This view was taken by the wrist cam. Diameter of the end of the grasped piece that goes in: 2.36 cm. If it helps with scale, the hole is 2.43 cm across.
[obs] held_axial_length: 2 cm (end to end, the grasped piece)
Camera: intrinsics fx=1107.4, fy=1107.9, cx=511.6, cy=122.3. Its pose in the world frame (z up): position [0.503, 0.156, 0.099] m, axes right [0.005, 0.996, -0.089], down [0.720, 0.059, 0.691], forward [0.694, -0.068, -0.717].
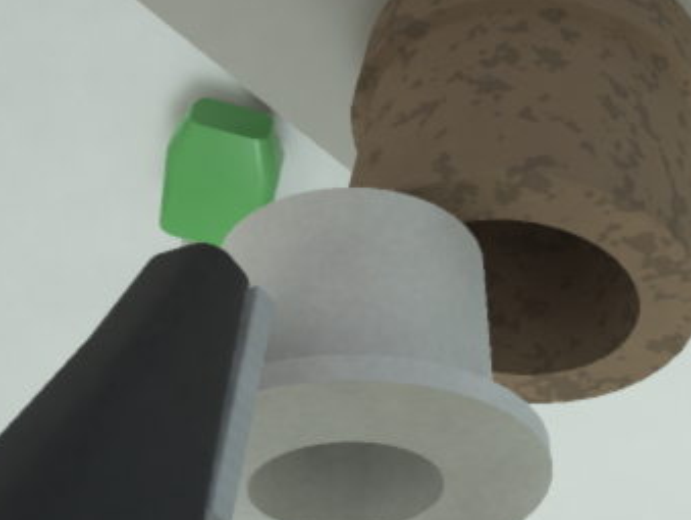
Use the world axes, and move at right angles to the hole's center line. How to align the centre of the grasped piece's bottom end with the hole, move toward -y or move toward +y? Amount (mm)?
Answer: 14.1 mm +y
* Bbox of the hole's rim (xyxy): [387, 219, 639, 374]
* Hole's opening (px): [512, 303]
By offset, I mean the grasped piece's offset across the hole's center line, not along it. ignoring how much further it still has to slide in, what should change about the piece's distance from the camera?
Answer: make it farther
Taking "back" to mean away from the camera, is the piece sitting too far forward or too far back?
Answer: too far forward
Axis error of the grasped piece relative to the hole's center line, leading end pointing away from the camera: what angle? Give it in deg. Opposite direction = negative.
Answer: -1
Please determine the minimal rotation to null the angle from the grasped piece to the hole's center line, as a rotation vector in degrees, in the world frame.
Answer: [10, -2, 0]
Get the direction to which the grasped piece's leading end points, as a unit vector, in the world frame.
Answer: [-0.04, -0.17, -0.98]
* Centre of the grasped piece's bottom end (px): [351, 272]
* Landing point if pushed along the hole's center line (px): [359, 242]
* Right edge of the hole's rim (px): [636, 324]
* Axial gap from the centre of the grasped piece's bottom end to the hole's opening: 3.5 mm
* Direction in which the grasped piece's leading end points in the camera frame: [-0.08, -0.72, 0.69]
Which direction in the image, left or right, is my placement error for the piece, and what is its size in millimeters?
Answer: Left, 15.1 mm
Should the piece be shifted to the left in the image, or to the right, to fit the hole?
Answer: It should be shifted to the right.
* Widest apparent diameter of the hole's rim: 254 px
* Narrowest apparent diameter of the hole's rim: 153 px
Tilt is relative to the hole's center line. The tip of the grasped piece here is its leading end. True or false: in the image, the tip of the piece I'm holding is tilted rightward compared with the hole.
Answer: False
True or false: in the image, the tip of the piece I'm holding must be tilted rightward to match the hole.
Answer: True
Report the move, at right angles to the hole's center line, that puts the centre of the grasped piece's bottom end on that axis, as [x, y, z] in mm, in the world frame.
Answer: [7.5, 14.1, 0.0]
